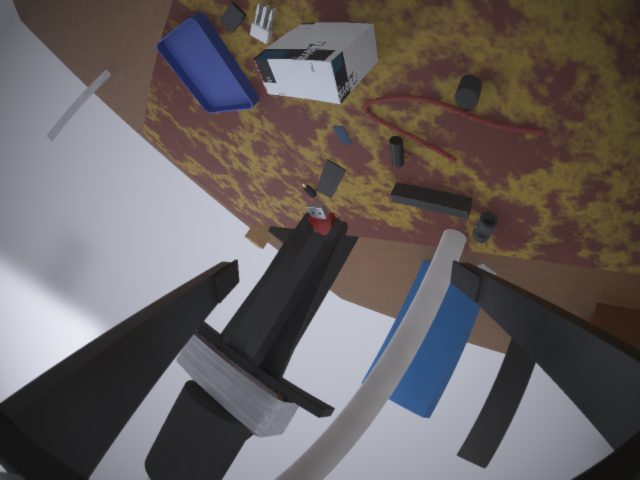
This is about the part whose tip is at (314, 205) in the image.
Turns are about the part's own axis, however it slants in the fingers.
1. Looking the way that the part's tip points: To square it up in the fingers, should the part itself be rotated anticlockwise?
yes

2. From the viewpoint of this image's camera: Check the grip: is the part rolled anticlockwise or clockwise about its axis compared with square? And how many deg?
8 degrees anticlockwise
